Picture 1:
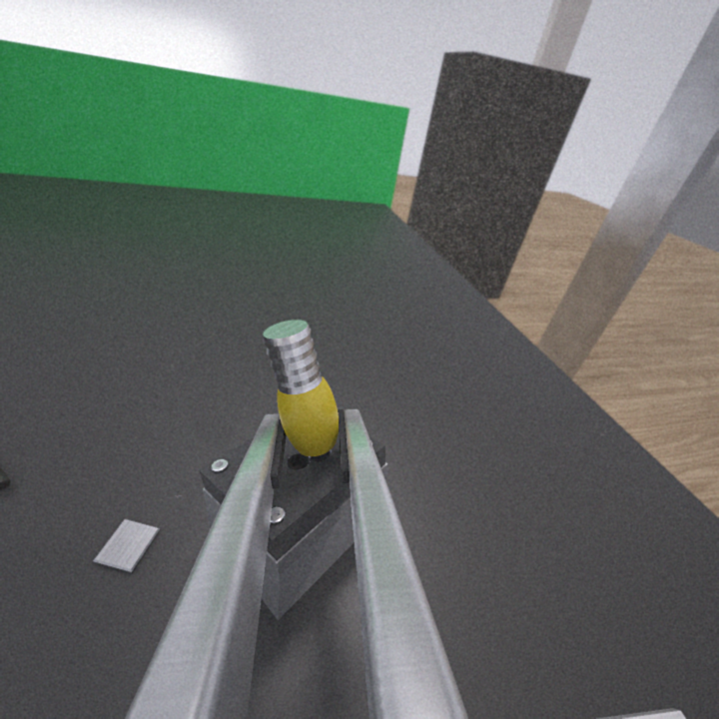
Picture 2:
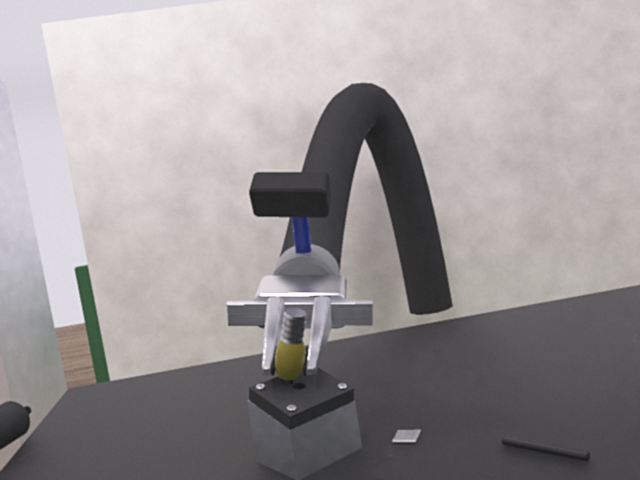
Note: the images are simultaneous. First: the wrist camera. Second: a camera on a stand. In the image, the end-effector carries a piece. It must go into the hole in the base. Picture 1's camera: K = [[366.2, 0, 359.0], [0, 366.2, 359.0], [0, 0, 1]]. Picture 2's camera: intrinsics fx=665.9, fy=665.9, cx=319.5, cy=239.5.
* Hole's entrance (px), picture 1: [298, 461]
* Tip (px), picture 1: [320, 453]
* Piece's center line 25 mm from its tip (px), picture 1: [304, 397]
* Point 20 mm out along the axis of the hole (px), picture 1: [291, 416]
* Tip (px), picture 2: [286, 382]
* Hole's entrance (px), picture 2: [299, 385]
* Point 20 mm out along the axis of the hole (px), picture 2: [299, 358]
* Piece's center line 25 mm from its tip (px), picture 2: [291, 348]
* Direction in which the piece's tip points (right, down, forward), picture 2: [-0.13, 0.94, 0.30]
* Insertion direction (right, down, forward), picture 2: [-0.01, 0.95, 0.30]
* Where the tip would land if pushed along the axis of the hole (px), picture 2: [286, 385]
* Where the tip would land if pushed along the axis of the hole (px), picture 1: [320, 459]

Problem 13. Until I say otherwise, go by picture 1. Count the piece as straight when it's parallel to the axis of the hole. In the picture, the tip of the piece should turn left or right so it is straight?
left

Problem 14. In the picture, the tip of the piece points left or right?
right

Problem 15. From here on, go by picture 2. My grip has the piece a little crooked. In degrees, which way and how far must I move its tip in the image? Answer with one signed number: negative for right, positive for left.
-7°

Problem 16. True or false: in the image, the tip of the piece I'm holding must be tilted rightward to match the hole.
True
